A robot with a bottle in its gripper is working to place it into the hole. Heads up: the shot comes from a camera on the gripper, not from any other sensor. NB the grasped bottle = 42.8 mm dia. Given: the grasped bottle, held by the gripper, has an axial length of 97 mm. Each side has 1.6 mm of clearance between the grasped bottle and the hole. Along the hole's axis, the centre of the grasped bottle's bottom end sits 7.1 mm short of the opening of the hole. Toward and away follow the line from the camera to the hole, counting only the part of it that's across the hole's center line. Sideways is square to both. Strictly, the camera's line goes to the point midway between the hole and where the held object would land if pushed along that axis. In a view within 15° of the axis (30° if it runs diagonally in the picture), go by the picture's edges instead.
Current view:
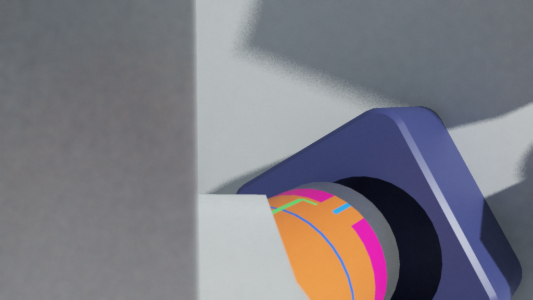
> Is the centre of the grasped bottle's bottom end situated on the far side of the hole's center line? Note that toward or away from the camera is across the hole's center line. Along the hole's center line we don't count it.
yes
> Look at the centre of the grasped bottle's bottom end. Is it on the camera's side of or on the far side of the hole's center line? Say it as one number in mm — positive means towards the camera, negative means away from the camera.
-6.0
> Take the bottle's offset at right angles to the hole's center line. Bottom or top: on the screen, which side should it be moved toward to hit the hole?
bottom
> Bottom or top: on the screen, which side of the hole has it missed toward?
top
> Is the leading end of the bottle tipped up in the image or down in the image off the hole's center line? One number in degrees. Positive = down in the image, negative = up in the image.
-3.6
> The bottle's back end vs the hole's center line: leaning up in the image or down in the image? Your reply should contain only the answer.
down
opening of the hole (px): [364, 253]
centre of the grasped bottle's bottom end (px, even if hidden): [330, 252]
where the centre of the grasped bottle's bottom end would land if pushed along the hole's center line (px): [340, 247]
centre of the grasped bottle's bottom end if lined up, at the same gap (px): [354, 258]
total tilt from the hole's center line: 3.7°
